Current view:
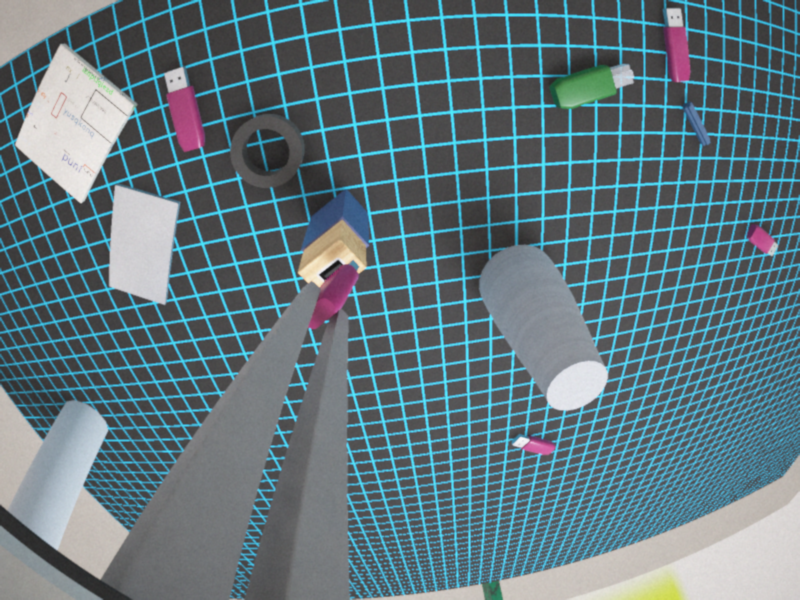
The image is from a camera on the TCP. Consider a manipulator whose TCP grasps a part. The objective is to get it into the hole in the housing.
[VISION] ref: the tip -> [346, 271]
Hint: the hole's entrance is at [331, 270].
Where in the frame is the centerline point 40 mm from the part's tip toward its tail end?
[323, 305]

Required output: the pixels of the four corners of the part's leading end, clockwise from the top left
[333, 275], [353, 258], [360, 266], [340, 283]

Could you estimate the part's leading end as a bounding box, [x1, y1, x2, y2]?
[333, 258, 360, 283]

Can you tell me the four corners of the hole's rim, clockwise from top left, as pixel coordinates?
[318, 274], [338, 258], [345, 266], [325, 281]

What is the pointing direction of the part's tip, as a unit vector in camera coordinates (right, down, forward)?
[0.08, -0.36, 0.93]

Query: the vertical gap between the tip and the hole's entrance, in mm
8 mm

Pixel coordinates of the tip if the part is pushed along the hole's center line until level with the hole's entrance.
[347, 262]

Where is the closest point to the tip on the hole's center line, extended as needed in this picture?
[330, 279]

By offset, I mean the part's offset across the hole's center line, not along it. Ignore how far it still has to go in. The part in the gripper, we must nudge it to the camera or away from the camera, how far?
Away from the camera, 5 mm.

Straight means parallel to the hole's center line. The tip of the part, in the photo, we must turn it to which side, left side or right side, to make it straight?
left

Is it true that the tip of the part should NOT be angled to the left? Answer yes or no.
no

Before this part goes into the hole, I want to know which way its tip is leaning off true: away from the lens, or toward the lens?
Away from the lens

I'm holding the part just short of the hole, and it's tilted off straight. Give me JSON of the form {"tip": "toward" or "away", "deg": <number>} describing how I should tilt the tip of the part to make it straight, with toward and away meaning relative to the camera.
{"tip": "toward", "deg": 10}
